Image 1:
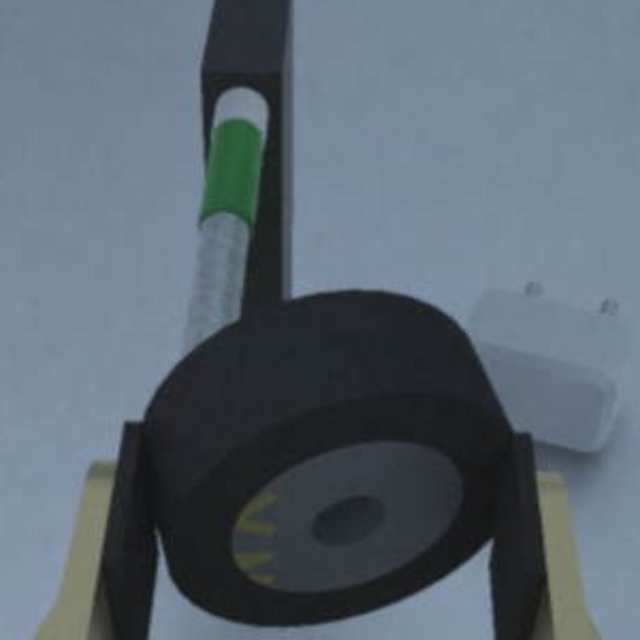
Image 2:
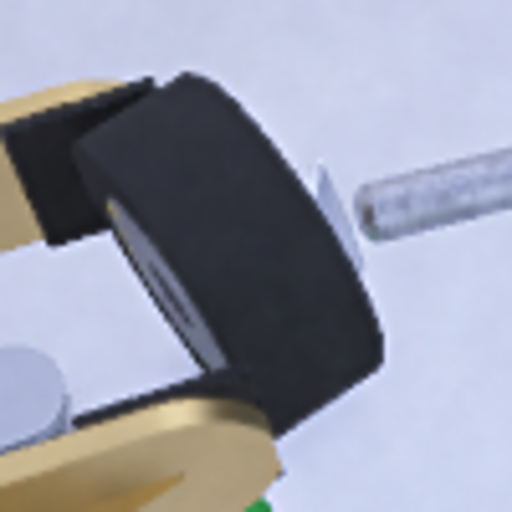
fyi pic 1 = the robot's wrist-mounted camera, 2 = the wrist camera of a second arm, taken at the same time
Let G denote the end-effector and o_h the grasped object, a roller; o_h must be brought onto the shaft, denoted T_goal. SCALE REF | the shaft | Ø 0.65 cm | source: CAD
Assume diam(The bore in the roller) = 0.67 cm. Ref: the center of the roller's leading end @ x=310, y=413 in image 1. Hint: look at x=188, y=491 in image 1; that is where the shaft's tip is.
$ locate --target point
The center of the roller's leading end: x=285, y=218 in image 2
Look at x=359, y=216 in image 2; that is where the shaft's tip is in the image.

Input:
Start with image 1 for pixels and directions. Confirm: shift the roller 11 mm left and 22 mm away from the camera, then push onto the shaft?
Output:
No. Swing the roller's rear end 18° left and 8° towards the camera, pivoting on its leading end. Then make that move, and slide it straight on.
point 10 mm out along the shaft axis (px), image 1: x=178, y=559
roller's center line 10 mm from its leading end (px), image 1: x=341, y=499
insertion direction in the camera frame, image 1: [0.02, -0.67, 0.74]
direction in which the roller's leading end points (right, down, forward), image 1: [-0.27, -0.75, 0.60]
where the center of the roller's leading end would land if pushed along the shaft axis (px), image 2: x=402, y=188
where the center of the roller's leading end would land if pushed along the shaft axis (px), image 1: x=313, y=340

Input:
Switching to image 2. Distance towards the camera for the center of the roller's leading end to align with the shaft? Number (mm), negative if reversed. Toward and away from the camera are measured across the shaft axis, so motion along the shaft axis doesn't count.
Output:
-24

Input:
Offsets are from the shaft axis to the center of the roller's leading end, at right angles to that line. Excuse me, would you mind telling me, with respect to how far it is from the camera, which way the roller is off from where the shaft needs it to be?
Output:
Too near the camera
